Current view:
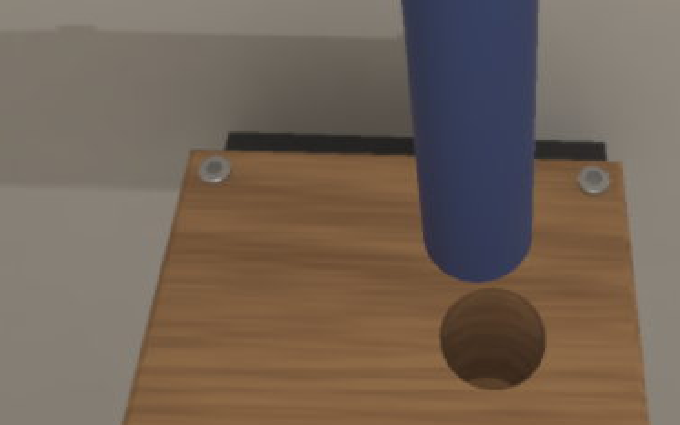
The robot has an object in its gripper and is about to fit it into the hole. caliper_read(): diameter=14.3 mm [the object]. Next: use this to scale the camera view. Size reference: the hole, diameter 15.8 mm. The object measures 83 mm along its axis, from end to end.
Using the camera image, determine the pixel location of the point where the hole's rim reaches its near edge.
[490, 390]
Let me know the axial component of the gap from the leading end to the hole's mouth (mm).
27.2 mm
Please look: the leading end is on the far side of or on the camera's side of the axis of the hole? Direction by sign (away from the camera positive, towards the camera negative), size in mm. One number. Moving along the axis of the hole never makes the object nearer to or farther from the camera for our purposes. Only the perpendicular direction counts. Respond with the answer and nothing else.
-0.4
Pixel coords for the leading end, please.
[477, 239]
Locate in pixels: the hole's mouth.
[493, 337]
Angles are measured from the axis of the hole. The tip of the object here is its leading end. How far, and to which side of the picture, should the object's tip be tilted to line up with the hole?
3° to the left
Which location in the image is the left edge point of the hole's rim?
[439, 333]
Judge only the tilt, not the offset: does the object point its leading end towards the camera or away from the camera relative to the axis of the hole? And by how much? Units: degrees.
towards, 1°
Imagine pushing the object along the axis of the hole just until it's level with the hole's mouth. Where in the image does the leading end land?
[473, 338]
